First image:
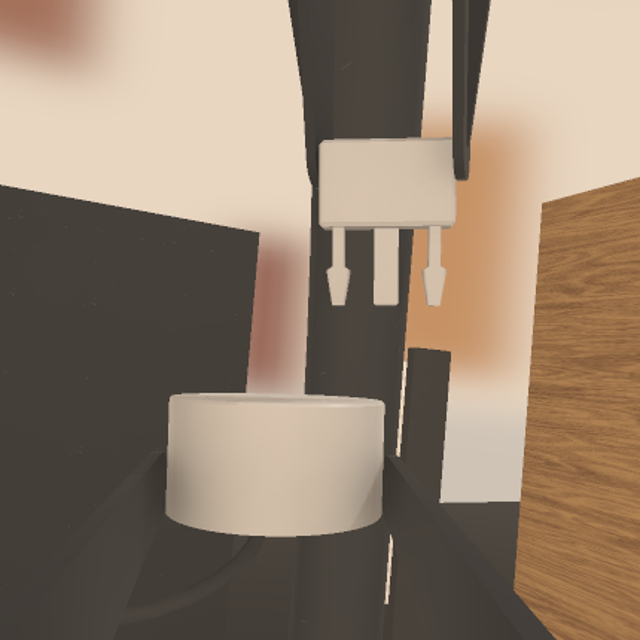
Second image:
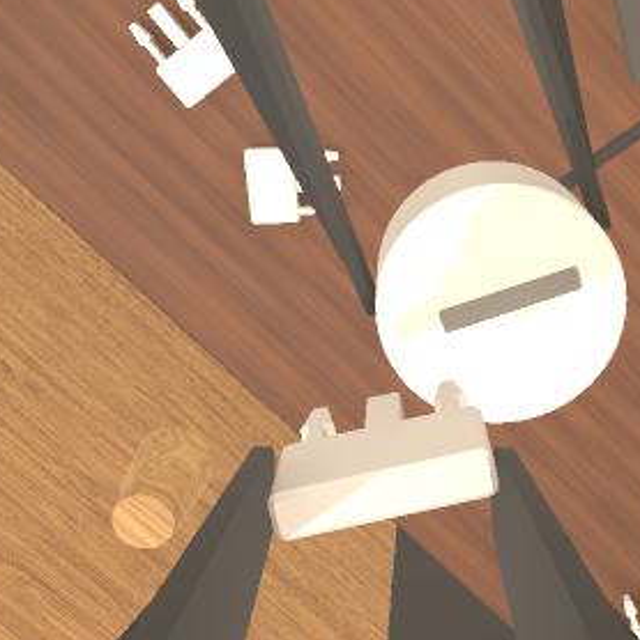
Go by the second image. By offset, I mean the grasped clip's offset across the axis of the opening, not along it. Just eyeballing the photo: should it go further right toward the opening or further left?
It should go further right.
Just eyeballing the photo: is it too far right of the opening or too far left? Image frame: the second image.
It's too far left.
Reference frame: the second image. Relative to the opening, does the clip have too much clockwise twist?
Yes.
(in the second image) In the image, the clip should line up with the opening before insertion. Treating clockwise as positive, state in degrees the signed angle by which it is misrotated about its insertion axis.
+7°
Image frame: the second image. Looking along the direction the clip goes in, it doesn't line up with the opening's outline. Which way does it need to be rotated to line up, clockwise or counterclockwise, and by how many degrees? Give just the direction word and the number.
counterclockwise 7
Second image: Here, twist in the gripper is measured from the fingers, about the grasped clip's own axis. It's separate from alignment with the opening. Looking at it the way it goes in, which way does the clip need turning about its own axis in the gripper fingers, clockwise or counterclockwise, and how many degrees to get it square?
13° clockwise
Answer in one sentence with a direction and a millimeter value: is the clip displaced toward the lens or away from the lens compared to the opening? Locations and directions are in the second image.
It is displaced 9 mm away from the lens.
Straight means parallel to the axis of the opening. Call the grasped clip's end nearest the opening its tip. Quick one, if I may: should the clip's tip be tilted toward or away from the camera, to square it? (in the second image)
Toward
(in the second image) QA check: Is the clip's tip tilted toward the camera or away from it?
The tip is tilted 5° away from the camera.
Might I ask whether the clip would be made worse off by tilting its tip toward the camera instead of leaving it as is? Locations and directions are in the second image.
No
